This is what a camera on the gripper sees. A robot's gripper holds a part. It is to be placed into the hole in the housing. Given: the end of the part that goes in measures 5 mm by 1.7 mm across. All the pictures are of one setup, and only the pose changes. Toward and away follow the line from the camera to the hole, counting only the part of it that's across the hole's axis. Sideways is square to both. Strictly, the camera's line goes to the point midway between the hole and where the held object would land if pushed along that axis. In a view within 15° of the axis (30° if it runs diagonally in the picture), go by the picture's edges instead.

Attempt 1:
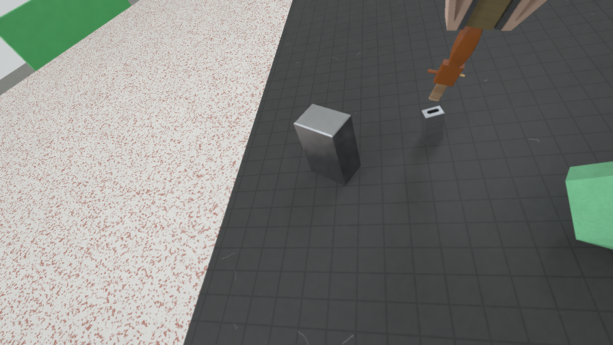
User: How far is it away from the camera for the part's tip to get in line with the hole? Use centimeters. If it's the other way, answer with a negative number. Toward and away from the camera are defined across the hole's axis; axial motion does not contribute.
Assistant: 0.00
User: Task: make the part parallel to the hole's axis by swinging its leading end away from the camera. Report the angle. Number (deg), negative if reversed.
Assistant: -15
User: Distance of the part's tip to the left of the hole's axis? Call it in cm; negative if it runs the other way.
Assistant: 0.00
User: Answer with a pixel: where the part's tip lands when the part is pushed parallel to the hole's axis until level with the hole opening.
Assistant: (433, 111)
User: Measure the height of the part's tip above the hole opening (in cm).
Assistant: 0.79

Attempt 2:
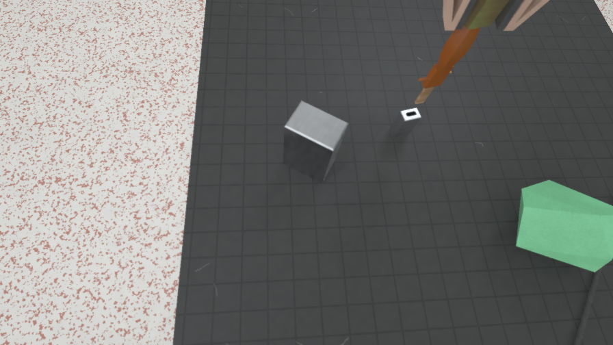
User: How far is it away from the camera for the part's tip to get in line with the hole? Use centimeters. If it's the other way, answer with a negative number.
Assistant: +0.02
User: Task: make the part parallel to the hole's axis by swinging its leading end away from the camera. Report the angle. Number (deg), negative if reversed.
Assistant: 0
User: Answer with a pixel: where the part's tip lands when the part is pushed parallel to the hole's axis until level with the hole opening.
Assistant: (411, 114)
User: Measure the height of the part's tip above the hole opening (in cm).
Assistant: 1.08

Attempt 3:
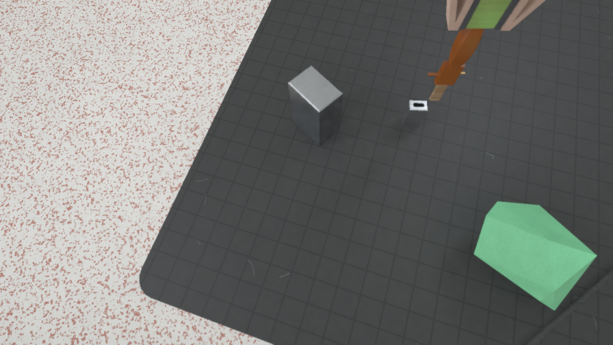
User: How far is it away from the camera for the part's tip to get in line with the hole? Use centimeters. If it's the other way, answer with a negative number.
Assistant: +0.37
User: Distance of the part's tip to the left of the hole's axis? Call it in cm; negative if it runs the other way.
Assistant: -0.57
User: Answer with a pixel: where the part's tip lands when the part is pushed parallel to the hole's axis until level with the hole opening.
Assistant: (425, 114)
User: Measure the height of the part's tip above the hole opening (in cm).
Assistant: 1.43

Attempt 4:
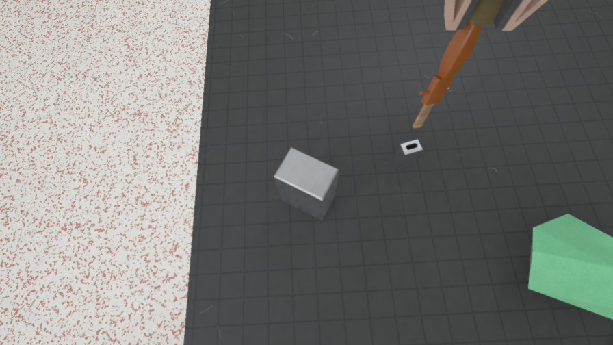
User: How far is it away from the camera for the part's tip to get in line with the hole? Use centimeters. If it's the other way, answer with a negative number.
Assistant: -0.23
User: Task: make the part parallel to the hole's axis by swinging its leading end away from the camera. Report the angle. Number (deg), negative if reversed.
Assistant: +26
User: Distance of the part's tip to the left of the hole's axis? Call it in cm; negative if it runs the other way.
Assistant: +0.27
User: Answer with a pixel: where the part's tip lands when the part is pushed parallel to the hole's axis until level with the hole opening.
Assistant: (408, 140)
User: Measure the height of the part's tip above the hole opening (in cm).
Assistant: 1.44

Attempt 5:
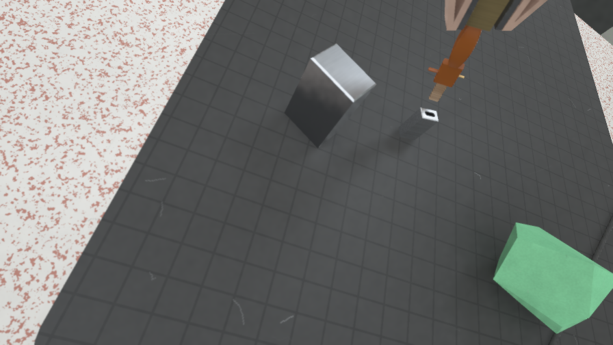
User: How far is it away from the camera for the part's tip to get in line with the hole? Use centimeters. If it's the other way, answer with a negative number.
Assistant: -0.50
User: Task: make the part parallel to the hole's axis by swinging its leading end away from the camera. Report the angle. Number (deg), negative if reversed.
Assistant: -18
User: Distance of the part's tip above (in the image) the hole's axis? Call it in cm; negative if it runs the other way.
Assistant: +0.45
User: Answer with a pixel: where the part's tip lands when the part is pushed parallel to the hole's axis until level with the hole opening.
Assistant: (428, 103)
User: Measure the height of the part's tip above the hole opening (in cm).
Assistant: 0.37

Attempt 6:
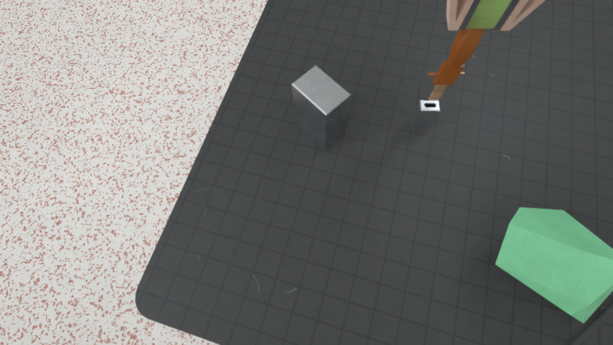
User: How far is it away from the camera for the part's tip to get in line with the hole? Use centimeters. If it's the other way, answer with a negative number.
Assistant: 0.00
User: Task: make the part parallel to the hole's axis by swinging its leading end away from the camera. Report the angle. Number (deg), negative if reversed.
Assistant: 0
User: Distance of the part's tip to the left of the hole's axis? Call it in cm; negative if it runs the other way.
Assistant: 0.00
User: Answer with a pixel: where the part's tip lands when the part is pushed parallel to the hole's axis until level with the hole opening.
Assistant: (430, 105)
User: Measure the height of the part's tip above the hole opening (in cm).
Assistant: 0.54

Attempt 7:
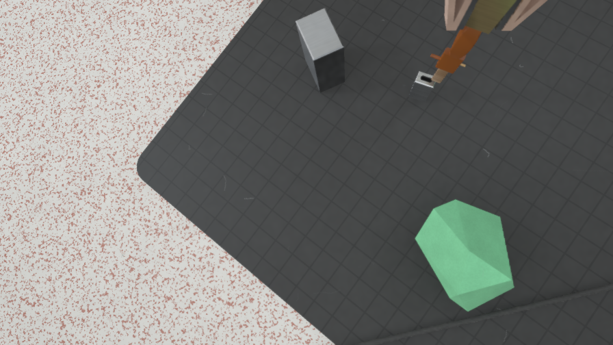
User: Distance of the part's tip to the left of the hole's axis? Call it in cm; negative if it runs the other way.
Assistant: -0.46
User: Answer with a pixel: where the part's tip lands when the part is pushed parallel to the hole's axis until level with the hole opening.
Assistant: (435, 81)
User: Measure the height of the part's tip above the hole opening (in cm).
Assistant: 0.12

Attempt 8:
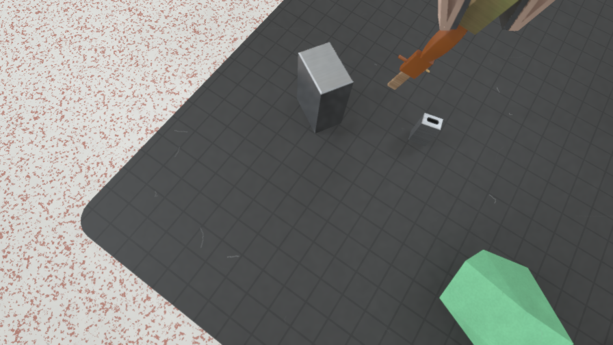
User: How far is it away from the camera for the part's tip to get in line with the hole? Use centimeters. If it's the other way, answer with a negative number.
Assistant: -0.37
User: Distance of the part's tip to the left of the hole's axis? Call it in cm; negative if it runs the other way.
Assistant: +2.64
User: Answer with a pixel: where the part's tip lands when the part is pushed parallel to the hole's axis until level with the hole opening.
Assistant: (390, 88)
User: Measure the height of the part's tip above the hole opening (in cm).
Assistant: 0.21
